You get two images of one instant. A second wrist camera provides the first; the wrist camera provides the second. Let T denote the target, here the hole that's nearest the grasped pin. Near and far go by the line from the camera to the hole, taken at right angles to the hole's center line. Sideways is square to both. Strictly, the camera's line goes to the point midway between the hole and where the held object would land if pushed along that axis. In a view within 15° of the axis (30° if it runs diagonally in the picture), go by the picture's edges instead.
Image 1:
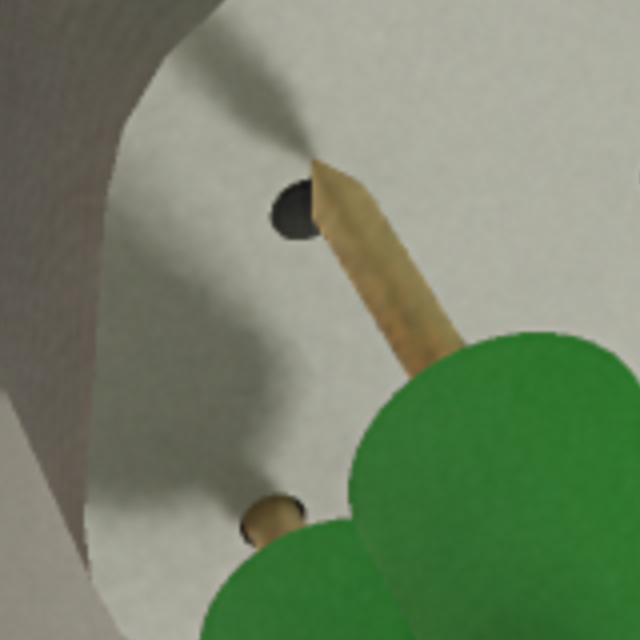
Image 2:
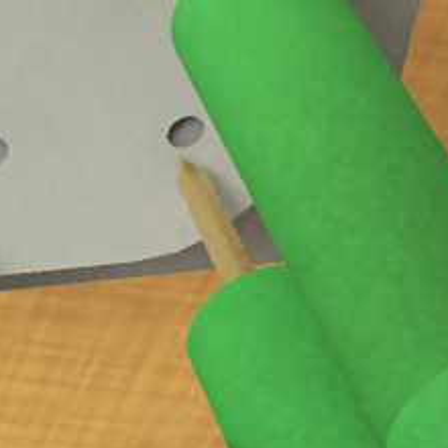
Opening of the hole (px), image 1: (305, 209)
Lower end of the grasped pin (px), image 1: (315, 162)
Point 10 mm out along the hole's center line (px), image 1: (388, 345)
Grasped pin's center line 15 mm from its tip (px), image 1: (449, 381)
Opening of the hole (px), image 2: (186, 132)
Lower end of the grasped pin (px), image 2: (180, 158)
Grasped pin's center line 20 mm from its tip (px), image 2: (265, 330)
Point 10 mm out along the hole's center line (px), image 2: (228, 216)
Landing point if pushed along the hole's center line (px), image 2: (180, 156)
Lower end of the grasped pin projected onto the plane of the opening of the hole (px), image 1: (313, 160)
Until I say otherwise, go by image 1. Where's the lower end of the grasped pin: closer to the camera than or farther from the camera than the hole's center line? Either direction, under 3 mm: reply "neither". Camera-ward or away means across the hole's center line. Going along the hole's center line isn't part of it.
neither
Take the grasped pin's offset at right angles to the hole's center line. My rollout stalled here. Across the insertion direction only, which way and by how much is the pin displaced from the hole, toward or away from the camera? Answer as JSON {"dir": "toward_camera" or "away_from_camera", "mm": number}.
{"dir": "toward_camera", "mm": 1.6}
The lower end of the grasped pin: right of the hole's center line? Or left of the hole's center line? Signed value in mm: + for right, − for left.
1.1
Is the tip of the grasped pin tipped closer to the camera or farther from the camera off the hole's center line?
Closer
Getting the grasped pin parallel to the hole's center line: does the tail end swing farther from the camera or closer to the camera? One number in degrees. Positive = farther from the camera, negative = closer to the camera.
-2
